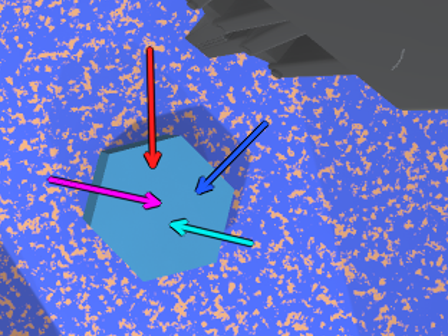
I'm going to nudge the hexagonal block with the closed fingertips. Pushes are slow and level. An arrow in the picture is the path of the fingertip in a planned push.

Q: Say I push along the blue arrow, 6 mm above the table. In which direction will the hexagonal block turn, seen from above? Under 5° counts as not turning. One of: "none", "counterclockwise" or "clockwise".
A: clockwise
